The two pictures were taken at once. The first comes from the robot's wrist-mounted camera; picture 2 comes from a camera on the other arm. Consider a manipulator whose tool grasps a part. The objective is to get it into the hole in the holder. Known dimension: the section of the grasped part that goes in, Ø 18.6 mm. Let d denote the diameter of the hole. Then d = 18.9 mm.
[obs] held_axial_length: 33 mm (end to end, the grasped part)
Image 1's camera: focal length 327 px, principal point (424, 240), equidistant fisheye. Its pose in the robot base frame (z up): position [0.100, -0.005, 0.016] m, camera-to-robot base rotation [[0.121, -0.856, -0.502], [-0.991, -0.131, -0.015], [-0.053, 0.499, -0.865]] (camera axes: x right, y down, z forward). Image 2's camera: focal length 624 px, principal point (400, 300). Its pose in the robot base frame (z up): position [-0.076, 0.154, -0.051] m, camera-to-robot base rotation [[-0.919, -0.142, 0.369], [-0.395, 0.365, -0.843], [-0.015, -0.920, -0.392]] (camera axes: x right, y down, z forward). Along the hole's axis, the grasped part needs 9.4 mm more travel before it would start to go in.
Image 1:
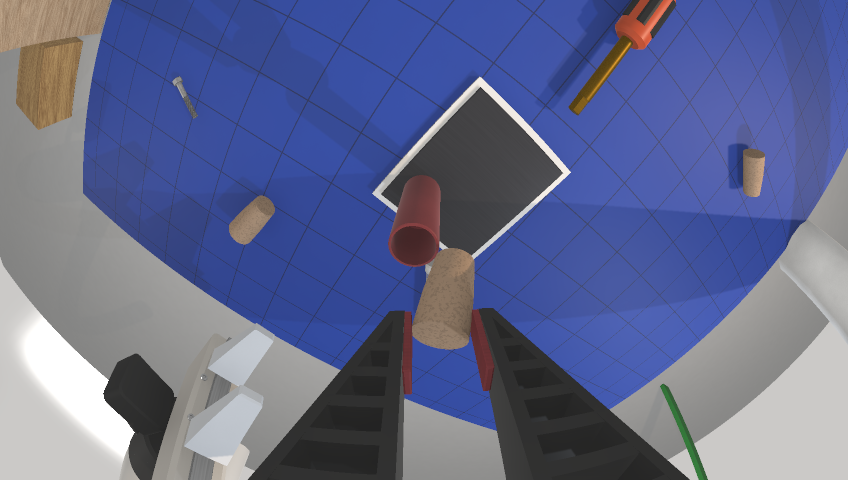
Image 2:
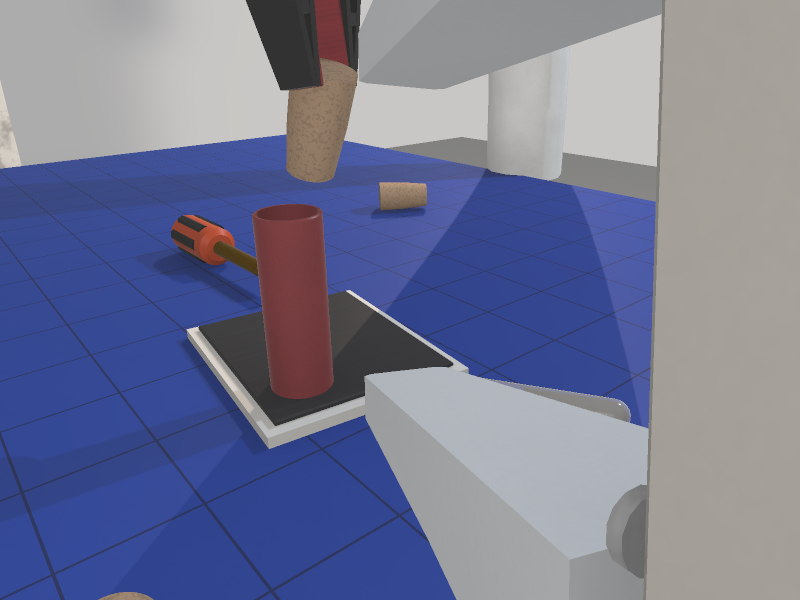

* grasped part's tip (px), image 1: (454, 261)
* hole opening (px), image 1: (413, 246)
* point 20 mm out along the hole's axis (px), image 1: (409, 274)
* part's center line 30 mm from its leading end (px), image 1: (441, 328)
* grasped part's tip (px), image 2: (310, 170)
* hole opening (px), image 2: (287, 212)
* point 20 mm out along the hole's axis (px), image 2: (281, 145)
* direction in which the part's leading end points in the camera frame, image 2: [-0.21, 0.78, 0.59]
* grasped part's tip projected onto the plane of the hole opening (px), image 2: (312, 199)
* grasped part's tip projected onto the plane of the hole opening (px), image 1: (454, 249)

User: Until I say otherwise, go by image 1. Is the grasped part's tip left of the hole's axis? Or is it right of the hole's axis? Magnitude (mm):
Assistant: right, 17.0 mm

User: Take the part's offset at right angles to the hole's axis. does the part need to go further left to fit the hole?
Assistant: yes

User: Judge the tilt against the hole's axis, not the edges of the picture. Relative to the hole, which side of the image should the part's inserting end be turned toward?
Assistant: Left

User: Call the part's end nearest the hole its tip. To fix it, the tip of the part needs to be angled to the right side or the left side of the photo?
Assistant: It needs to be angled to the left side.

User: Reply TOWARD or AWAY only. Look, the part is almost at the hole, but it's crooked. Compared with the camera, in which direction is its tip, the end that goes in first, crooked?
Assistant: TOWARD

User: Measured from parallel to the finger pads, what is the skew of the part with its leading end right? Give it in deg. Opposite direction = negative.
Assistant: +13

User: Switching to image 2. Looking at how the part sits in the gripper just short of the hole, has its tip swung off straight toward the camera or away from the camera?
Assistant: Its tip has swung 16° away from the camera.

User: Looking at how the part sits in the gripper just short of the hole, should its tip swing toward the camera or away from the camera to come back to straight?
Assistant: Its tip should swing 16° toward the camera.
